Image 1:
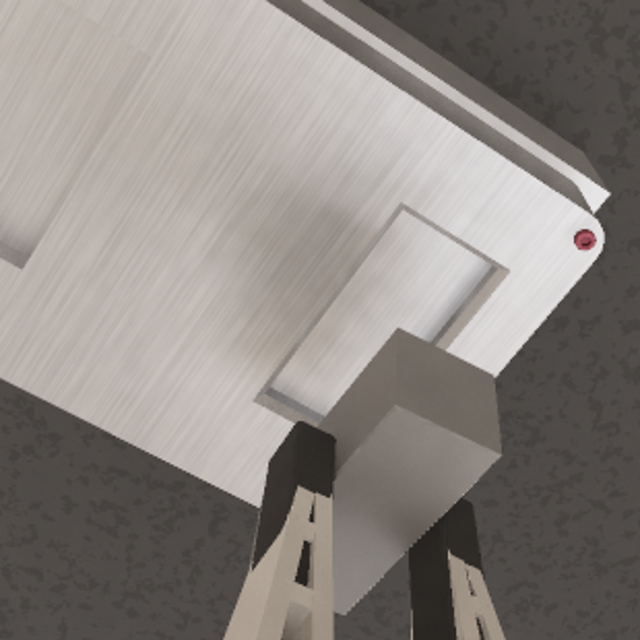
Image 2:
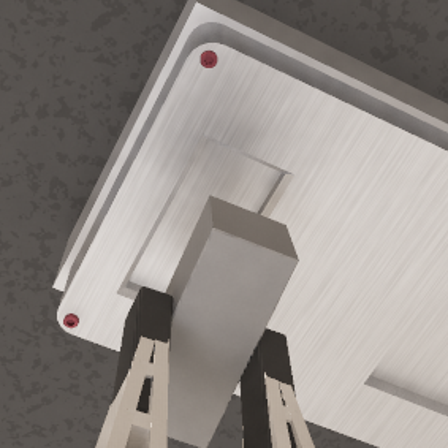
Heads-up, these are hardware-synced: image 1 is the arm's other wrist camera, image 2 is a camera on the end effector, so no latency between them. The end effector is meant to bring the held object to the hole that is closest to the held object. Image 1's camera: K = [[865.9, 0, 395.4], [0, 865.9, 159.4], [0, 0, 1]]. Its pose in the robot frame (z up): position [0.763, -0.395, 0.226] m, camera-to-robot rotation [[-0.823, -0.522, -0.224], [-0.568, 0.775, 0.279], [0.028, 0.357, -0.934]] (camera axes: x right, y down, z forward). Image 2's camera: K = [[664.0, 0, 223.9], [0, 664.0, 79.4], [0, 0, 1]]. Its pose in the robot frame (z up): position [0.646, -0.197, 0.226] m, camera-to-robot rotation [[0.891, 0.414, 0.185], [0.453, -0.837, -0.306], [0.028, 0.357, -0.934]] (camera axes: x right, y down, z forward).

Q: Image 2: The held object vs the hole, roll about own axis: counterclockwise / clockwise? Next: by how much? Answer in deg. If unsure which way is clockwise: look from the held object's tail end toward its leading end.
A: Counterclockwise, 3 degrees
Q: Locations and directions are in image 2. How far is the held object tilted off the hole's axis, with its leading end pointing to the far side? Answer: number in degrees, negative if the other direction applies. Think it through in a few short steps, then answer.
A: Leading end at (206,297)
20 mm back along its center line: (209,343)
If it were straight, that would be at (206,354)
The difference has a component of 10.4 px to the near side
At about 3.36 px/mm, that's 10.4 / 3.36 = 3.1 mm
Its tail end leans asin(3.1 / 20) = 9° that way, so its leading end points to the far side
=> 9
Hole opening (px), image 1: (378,337)
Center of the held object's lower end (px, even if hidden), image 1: (372,435)
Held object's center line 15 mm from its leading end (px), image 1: (368,497)
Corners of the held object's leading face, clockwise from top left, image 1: (398,327), (490,373), (350,526), (266,490)
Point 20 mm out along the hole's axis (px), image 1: (379,388)
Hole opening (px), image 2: (202,236)
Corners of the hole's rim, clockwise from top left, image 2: (206,142), (286,177), (199,320), (124,291)
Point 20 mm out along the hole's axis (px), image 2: (202,277)
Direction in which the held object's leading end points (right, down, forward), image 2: [-0.06, -0.21, 0.98]
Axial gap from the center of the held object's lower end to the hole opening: 32.1 mm
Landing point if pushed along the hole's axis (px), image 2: (206,229)
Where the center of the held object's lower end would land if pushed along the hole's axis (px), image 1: (372,346)
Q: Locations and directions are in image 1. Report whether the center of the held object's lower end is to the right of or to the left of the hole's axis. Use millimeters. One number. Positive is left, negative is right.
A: 1.4
